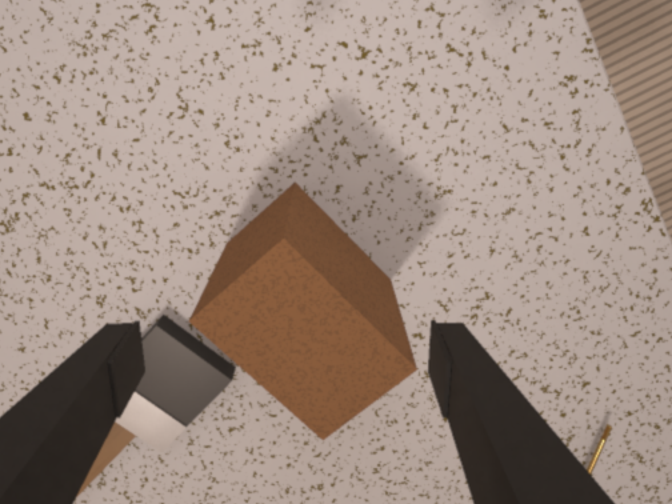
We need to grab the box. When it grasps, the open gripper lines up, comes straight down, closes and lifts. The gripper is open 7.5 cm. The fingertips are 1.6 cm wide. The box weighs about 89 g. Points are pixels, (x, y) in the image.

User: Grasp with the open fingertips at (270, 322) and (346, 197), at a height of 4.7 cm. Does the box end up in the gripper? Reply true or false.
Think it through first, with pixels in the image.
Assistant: Way in: a finger hits the box at (276, 373).
Answer: false
